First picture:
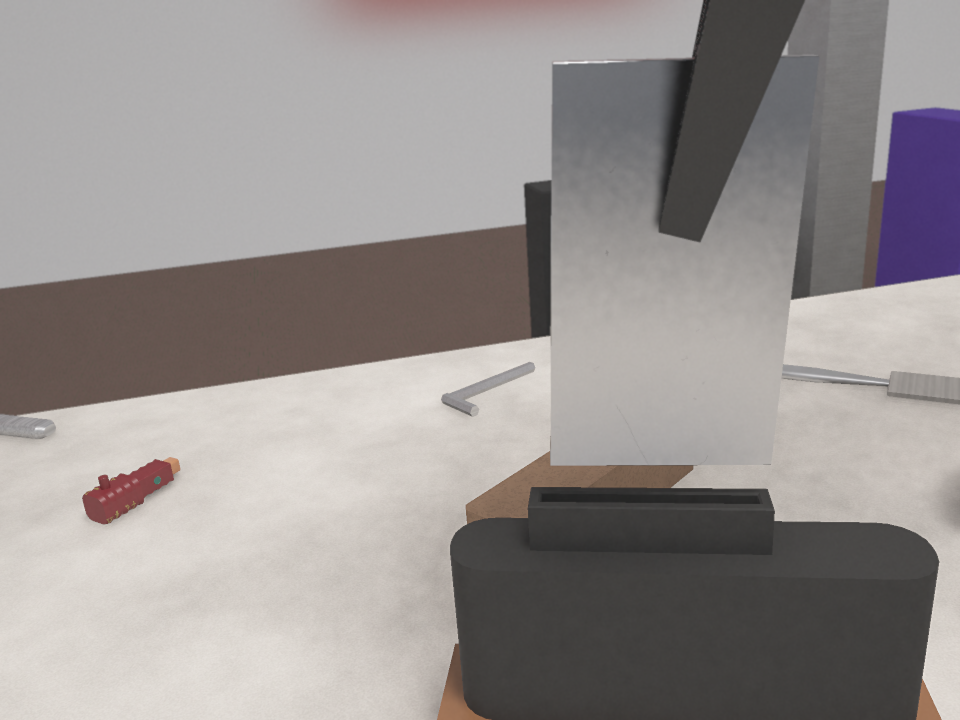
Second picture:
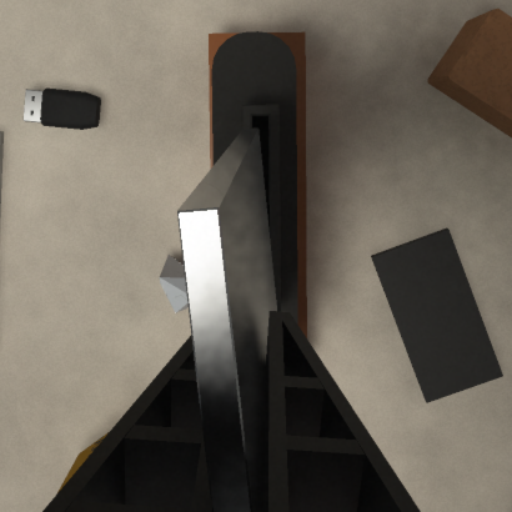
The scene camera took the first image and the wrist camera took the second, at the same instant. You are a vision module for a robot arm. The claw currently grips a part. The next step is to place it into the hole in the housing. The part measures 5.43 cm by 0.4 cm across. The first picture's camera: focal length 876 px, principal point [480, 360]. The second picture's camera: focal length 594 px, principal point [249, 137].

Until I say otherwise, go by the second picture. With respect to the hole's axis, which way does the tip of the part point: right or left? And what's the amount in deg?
Right, 1°
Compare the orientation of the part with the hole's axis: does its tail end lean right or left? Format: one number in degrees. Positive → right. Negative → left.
-1
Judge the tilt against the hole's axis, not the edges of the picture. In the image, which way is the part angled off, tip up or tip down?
Tip up
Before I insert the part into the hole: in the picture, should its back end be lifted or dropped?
Lifted
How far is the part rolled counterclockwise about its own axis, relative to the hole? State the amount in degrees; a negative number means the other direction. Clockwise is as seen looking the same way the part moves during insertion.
5
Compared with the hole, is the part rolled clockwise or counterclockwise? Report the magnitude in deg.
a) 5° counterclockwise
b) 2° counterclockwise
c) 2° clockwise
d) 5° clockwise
a
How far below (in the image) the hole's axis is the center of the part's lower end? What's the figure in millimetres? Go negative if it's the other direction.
2.8
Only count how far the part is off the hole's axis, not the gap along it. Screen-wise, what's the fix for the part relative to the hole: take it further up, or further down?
Take it further up on the screen.
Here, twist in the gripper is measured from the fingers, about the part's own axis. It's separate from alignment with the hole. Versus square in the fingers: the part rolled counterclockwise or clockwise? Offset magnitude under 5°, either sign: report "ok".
Counterclockwise
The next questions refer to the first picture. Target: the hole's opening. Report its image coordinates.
[647, 497]
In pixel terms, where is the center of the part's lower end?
[659, 461]
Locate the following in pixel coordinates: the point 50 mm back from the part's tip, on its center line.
[670, 270]
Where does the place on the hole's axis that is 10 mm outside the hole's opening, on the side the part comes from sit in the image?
[647, 462]
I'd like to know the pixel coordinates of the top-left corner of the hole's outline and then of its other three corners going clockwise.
[541, 491], [757, 493], [760, 503], [539, 500]
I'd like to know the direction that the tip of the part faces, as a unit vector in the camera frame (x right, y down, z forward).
[0.03, 0.92, 0.39]
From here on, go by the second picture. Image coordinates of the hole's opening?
[261, 214]
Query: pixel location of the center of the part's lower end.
[261, 232]
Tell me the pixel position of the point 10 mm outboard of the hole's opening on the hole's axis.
[260, 221]
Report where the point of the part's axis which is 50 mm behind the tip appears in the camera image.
[251, 305]
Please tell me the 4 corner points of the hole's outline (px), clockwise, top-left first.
[252, 115], [268, 115], [270, 312], [254, 312]
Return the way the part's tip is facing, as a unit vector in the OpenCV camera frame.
[0.05, -0.09, 0.99]
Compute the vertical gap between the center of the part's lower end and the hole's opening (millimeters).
10.1 mm
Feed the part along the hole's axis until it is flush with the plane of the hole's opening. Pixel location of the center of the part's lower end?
[262, 224]
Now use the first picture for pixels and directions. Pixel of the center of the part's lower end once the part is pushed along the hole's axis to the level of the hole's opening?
[658, 496]
